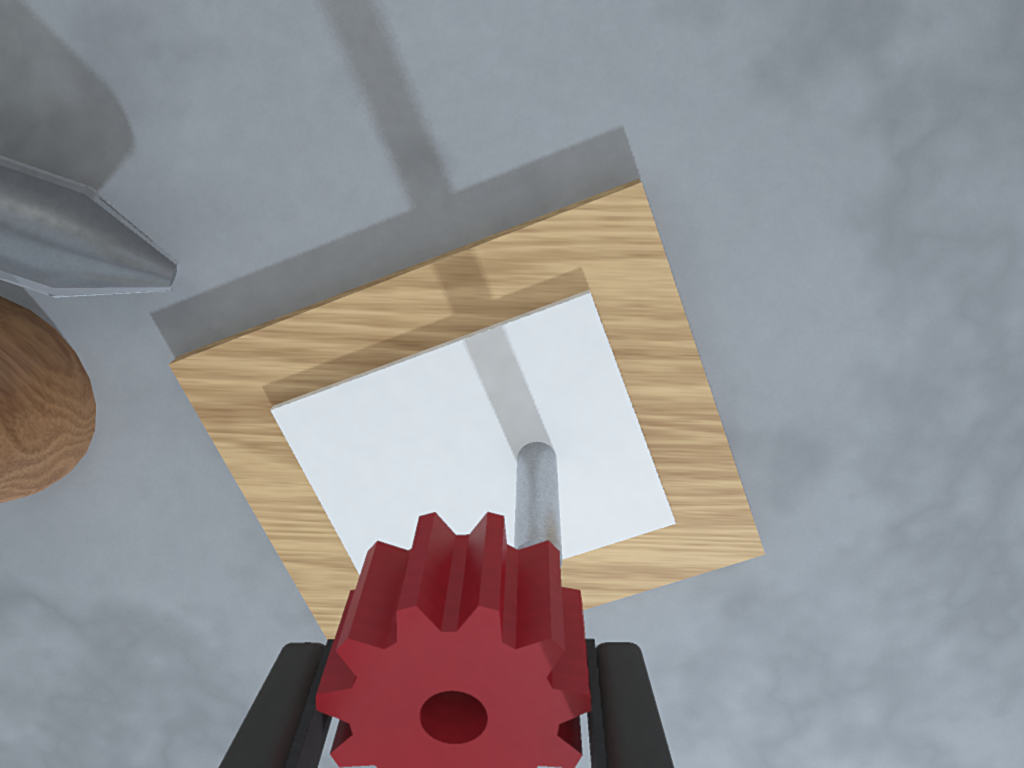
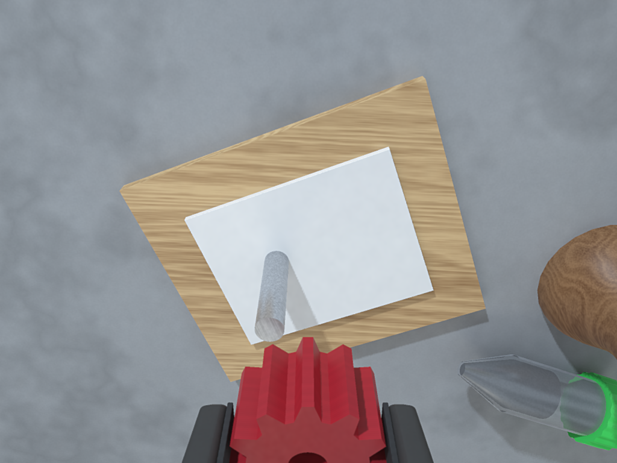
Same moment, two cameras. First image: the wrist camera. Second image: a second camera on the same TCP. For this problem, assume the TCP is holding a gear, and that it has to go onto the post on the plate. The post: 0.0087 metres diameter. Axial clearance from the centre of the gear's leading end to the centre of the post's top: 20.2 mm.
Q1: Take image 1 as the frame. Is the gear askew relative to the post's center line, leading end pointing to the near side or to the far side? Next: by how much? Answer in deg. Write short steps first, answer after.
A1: If it were straight, the gear would be seen about 37° from end-on
It's seen about 37° from end-on
Its rear end leans 37 - 37 = 0°
So: 0°
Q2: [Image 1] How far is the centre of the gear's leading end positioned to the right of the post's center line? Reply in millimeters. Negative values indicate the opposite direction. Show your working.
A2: Leading end at [465, 610], post at [537, 560]
Gap along the axis ≈ 20.2 mm
Pushed straight on, it lands at [474, 539]
Its miss has a component of 64.8 px left
Scale that way ≈ 5.66 px/mm
Offset = 64.8 / 5.66 = 11.4 mm
So: -11.4
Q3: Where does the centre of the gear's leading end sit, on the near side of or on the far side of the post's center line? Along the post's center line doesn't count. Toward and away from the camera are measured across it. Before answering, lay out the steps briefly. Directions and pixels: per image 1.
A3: Image 1: leading end at [465, 610], post at [537, 560]
Image 2: leading end at [307, 392], post at [269, 329]
Let g be the gap along the axis, d the offset away from image 1's camera, and s the offset to the right in image 1
s ≈ -11.4 mm
In image 1 it looks 7.6 mm out along the axis: 0.56 g + 0.83 d + 0.05 s = 7.6
In image 2 it looks 14.9 mm out along the axis: 0.62 g - 0.78 d + 0.04 s = 14.9
Solving: g = 20.1 mm, d = -3.7 mm
So: near side
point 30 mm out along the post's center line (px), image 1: [539, 677]
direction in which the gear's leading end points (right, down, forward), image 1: [0.02, -0.38, 0.92]
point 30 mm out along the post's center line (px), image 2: [261, 408]
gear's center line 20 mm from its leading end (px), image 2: [307, 456]
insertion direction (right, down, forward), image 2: [0.00, -0.46, 0.89]
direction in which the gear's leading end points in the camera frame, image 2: [0.00, -0.46, 0.89]
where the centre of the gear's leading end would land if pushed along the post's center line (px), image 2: [307, 341]
